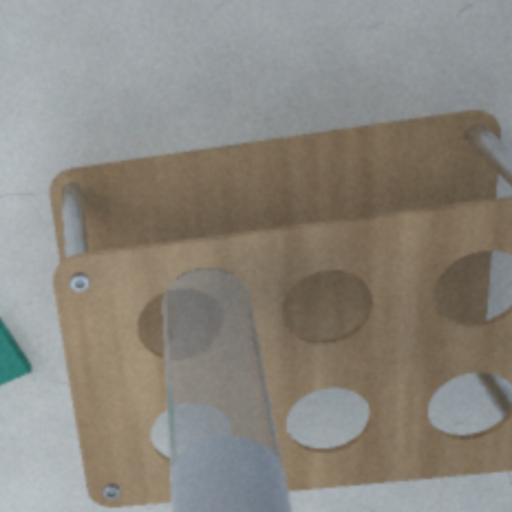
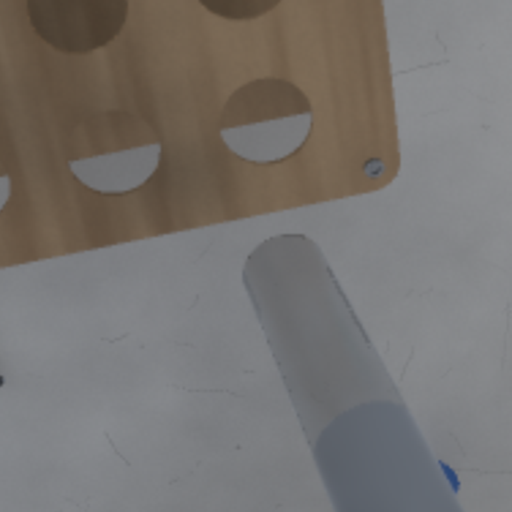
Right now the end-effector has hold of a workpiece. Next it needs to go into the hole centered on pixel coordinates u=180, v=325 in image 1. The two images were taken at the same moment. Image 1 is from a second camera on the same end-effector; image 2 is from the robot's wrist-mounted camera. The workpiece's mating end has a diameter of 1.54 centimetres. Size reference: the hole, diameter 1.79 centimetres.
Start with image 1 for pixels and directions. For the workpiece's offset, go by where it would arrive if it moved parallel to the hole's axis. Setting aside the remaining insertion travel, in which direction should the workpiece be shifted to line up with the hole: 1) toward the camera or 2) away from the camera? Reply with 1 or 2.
2
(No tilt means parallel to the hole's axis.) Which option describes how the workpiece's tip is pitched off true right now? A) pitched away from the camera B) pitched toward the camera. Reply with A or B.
A
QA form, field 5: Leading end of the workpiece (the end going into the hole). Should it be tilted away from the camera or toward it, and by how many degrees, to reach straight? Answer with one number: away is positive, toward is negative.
-1.7°
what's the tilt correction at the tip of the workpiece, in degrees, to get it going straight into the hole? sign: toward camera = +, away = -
+1.7°
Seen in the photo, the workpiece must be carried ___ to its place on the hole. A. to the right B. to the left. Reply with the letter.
B
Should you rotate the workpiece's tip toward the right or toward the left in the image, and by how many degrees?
Toward the left, 4.8°
